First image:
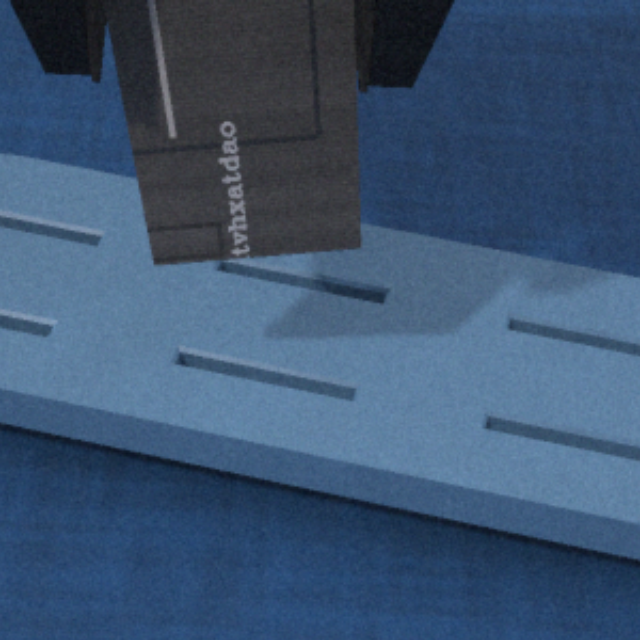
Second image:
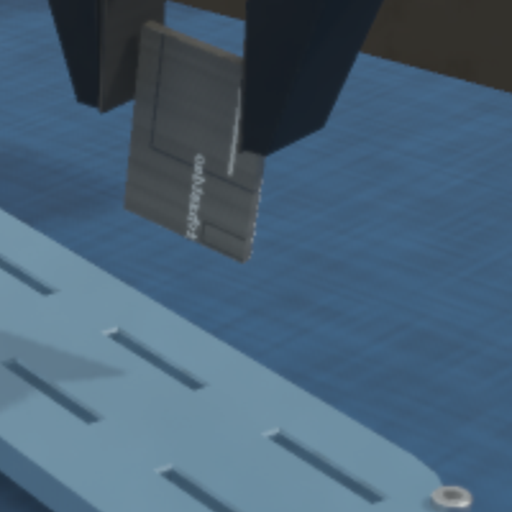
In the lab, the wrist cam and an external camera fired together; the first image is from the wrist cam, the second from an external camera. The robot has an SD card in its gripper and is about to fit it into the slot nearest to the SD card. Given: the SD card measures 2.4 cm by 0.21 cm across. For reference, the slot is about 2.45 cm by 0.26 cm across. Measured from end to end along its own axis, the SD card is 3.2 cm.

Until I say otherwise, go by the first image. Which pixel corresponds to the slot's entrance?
(265, 373)

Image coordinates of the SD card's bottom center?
(257, 253)

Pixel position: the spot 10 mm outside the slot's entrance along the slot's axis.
(266, 307)

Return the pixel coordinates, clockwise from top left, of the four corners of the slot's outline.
(180, 348), (356, 385), (352, 398), (174, 361)

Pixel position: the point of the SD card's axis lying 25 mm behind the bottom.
(230, 7)

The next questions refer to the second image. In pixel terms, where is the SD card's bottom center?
(185, 234)

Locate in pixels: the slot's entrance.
(154, 357)

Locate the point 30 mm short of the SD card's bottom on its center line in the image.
(207, 59)

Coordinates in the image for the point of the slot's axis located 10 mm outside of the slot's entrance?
(157, 302)

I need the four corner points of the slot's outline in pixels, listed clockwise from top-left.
(104, 332), (117, 328), (206, 384), (193, 388)

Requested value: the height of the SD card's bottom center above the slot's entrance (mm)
21 mm

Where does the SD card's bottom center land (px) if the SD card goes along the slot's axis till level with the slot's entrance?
(178, 350)

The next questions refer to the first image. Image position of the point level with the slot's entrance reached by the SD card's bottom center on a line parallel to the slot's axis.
(255, 397)

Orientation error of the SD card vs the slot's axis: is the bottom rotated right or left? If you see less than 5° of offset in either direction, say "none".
right

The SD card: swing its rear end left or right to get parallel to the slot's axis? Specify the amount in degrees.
right, 7°

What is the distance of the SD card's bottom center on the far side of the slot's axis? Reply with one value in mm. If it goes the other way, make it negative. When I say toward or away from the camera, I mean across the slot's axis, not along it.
-5

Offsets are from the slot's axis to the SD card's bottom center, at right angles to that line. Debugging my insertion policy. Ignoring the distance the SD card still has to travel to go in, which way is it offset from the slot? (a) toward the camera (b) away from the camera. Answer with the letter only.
a

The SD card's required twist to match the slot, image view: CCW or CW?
CW

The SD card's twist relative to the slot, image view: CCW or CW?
CCW

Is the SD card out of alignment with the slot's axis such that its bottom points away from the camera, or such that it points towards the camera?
towards

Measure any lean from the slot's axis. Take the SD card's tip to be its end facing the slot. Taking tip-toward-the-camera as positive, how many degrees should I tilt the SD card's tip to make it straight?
-4 degrees
